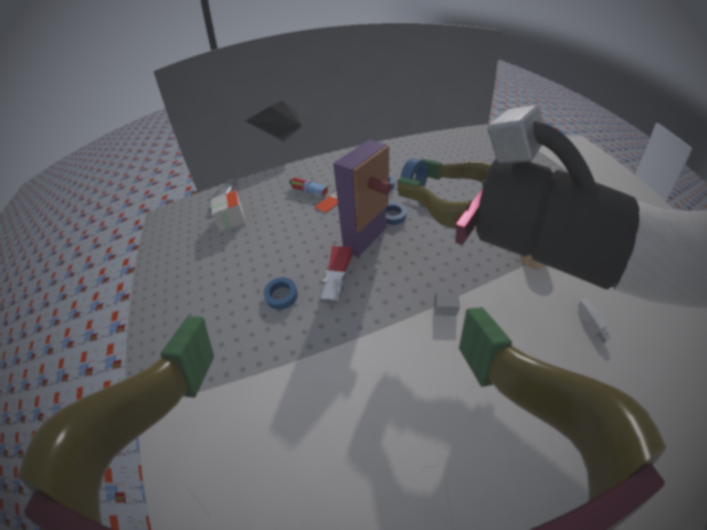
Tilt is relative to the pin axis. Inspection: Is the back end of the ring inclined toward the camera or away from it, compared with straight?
The back end is inclined 6° toward the camera.
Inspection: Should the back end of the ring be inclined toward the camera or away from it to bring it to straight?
The back end should be inclined 6° away from the camera.
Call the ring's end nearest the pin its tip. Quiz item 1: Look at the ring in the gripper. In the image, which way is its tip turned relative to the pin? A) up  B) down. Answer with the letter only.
B
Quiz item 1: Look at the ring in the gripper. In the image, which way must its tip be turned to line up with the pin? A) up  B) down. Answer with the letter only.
A
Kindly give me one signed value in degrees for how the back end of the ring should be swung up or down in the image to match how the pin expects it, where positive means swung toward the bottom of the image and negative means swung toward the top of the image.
+5°
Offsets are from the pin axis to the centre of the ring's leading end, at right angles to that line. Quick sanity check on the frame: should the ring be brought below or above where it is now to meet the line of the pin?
Below
